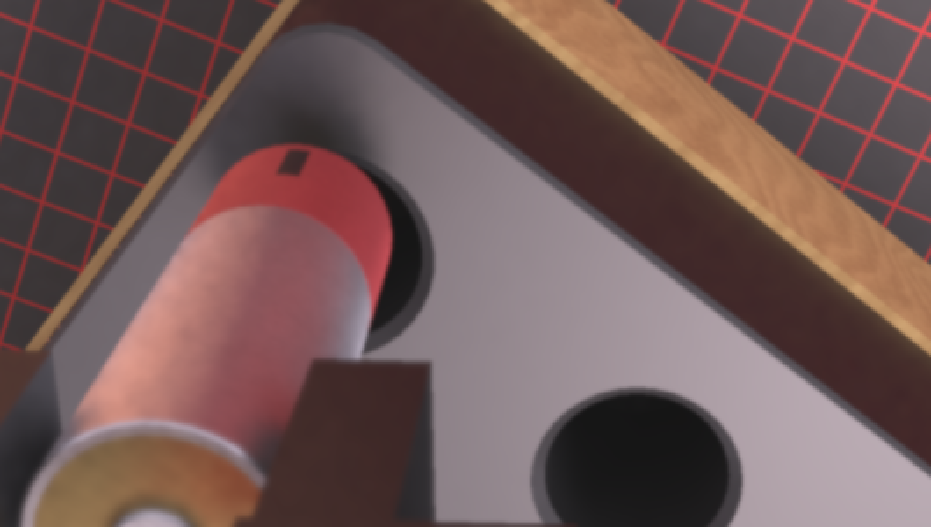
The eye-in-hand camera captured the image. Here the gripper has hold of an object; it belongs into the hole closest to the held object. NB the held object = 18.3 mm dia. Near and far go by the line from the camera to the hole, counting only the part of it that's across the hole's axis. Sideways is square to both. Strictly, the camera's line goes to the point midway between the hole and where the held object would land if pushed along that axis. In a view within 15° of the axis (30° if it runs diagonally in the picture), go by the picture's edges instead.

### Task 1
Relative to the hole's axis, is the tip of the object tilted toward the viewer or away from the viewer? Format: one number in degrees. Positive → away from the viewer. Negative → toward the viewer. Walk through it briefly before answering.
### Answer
If it were straight, the object would be seen about 23° from end-on
It's seen about 21° from end-on
Its rear end leans 23 - 21 = 2° toward the viewer, so its tip points away from the viewer
=> 2
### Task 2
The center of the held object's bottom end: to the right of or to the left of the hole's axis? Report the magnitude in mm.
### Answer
Left, 2.9 mm
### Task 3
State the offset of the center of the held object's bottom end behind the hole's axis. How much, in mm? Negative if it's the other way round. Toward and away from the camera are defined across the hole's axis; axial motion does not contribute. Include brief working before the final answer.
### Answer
Tip at (300, 232), hole at (321, 256)
Gap along the axis ≈ 9.0 mm
Pushed straight in, it lands at (314, 201)
Its miss has a component of 47.2 px toward the viewer
Scale that way ≈ 8.74 px/mm
Offset = 47.2 / 8.74 = 5.4 mm
=> -5.4
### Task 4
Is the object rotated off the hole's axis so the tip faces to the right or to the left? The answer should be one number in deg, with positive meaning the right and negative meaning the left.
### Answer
0
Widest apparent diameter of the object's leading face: 187 px
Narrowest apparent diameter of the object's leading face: 169 px
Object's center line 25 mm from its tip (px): (258, 324)
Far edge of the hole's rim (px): (284, 337)
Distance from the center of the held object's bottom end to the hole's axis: 6.1 mm
